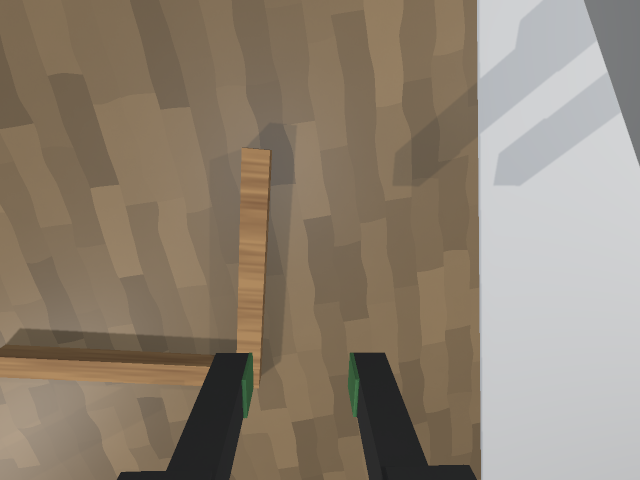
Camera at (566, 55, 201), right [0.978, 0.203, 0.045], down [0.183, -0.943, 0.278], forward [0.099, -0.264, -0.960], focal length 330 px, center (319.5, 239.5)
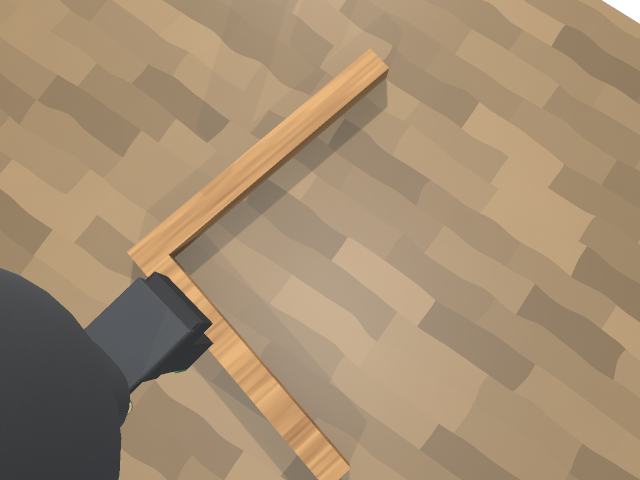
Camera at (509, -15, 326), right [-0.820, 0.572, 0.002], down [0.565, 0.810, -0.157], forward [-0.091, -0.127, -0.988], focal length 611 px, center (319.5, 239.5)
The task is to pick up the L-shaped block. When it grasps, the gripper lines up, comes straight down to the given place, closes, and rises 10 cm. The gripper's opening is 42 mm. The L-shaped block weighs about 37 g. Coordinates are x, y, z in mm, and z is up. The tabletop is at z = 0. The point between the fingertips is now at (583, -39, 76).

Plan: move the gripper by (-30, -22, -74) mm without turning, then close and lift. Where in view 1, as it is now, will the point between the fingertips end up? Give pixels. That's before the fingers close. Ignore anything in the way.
(252, 317)

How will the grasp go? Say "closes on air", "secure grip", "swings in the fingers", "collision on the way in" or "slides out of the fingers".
secure grip

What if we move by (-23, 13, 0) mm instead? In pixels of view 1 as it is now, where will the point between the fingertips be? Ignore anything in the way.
(253, 336)

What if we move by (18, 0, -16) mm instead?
(336, 353)

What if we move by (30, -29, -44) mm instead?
(342, 369)

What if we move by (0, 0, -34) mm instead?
(301, 328)

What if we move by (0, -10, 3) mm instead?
(296, 394)

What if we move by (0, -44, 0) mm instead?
(283, 446)

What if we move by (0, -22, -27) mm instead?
(293, 372)

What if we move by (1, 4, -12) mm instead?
(304, 344)
